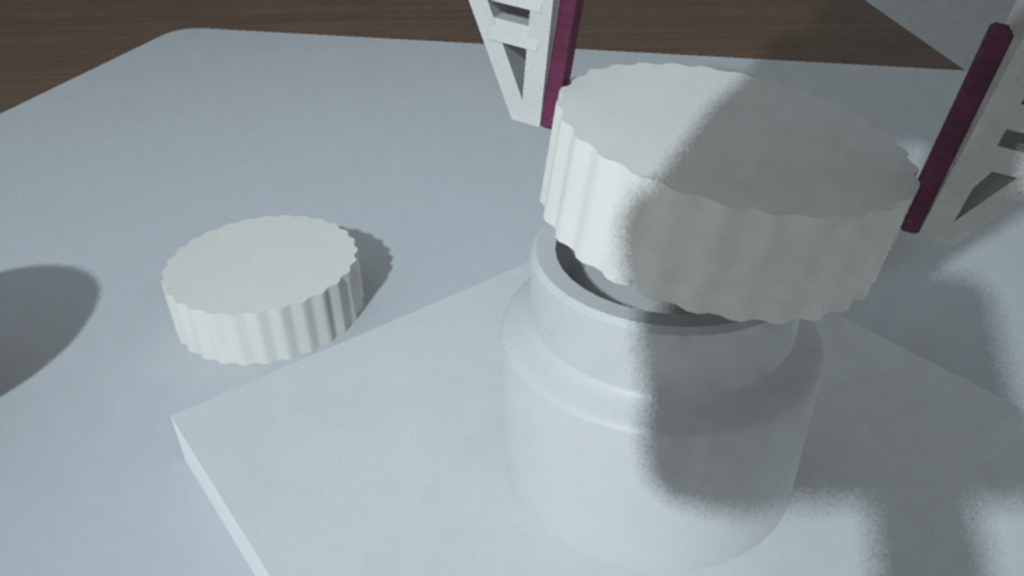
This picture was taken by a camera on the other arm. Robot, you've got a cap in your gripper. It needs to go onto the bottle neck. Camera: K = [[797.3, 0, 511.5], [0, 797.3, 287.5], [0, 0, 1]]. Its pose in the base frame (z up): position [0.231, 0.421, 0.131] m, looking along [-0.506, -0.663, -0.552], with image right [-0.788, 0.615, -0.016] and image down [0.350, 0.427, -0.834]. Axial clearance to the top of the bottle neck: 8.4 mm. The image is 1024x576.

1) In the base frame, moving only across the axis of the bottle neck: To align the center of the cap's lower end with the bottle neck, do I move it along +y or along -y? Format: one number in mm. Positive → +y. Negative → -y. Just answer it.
-7

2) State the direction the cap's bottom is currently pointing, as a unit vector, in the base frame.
[0.10, -0.11, -0.99]

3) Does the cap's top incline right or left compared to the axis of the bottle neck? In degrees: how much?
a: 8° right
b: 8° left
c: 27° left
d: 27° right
a

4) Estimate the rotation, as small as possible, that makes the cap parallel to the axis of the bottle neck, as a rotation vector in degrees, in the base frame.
[6, 6, 0]

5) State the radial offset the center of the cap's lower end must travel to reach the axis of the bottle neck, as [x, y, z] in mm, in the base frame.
[0.1, -6.9, 0.0]

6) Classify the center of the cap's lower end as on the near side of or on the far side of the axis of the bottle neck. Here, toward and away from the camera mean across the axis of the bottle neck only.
near side

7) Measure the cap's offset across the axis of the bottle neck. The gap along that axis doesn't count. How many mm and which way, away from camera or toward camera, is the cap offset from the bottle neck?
4 mm toward the camera.

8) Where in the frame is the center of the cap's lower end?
(704, 221)

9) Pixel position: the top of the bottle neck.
(666, 249)

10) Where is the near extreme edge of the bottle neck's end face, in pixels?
(655, 324)

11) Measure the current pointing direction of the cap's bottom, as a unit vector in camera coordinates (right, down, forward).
[-0.13, 0.81, 0.57]

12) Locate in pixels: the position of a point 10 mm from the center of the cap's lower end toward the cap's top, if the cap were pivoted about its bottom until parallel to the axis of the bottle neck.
(712, 163)

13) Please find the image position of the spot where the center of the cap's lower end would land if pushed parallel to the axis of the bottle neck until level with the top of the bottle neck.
(698, 266)
